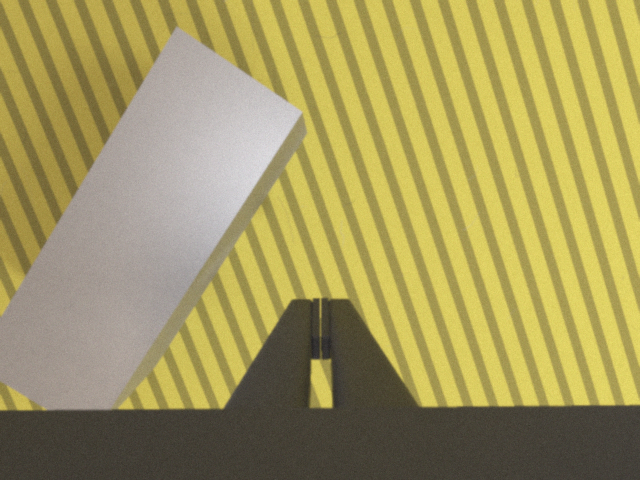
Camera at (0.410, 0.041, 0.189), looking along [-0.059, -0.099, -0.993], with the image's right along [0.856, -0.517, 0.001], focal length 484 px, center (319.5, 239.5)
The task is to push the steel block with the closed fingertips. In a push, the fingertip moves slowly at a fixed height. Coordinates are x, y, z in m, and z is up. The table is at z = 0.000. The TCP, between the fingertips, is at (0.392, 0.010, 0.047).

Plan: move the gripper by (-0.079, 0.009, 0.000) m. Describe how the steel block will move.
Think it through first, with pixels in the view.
The push goes from (320, 307) to (86, 412).
In the view, it goes mostly left.
The center of mass is at (163, 232). Projected to the push's height, it's at (142, 238).
The push's line passes below the center of mass.
Pushing left, below the center of mass, turns it clockwise.
Answer: It slides, and turns clockwise by about 10° (seen from above).

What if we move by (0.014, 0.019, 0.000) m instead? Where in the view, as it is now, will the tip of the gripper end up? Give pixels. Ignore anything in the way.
(327, 228)

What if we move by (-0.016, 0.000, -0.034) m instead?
(283, 306)
